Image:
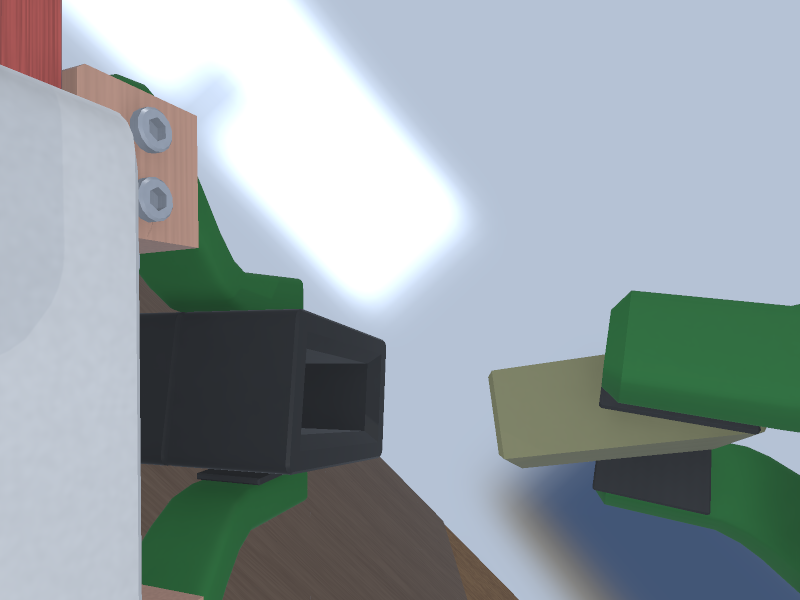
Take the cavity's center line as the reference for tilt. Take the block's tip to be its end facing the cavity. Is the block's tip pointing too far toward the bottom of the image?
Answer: Yes
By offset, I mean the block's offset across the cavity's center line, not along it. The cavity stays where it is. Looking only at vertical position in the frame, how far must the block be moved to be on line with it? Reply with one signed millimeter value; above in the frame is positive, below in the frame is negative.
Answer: +4 mm
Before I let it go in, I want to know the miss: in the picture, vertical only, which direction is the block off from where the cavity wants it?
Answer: Down
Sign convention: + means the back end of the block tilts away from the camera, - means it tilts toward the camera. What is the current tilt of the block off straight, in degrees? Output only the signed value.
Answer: +2
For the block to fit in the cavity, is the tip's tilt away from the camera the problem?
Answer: No
